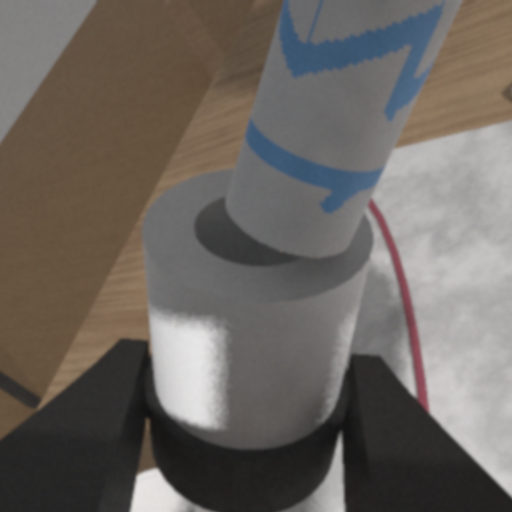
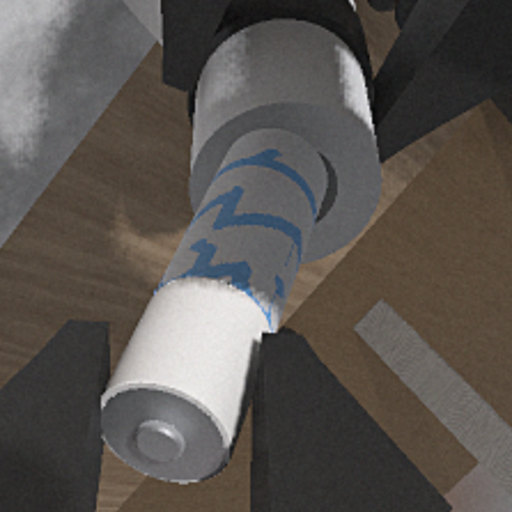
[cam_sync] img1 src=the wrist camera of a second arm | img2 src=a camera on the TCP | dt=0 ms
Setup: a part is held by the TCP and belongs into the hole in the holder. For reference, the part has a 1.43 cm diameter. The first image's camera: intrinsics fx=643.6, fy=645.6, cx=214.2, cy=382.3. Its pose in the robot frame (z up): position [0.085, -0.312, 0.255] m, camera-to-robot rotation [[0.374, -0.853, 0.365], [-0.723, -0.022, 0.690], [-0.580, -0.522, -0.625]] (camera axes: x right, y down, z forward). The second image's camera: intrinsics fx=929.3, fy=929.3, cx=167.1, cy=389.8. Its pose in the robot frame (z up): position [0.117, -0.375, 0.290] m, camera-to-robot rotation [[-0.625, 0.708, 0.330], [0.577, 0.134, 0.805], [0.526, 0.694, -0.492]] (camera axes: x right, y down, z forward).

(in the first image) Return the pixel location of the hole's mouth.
[257, 227]
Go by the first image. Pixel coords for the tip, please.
[287, 221]
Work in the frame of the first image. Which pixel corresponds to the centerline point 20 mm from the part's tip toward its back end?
[361, 24]
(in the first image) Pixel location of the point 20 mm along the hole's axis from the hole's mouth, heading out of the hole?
[270, 44]
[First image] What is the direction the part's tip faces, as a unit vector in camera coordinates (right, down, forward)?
[-0.25, 0.70, 0.67]
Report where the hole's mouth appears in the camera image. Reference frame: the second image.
[284, 190]
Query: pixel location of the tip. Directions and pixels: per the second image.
[275, 175]
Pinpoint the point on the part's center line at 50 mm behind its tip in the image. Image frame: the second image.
[161, 436]
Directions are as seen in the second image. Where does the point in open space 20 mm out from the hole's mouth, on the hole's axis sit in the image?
[289, 278]
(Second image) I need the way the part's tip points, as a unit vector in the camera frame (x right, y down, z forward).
[0.30, -0.67, 0.68]
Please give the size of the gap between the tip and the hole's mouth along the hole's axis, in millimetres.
3.3 mm
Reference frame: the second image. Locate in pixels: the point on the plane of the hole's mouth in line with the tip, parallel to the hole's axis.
[274, 162]
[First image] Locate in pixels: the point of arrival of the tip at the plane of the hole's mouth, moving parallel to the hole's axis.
[284, 246]
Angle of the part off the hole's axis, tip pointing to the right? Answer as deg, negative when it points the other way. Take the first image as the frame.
-13
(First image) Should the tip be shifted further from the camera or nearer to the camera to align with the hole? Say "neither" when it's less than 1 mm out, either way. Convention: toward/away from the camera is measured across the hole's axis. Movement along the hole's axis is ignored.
Further
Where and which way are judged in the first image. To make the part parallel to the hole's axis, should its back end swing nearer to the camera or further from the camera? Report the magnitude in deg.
Nearer, 5°
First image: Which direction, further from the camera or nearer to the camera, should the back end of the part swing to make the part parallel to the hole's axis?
Nearer
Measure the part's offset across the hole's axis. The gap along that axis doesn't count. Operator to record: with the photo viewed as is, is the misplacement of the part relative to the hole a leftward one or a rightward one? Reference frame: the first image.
Rightward
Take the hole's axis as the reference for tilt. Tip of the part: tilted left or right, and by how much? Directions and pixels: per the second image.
Right by 14°
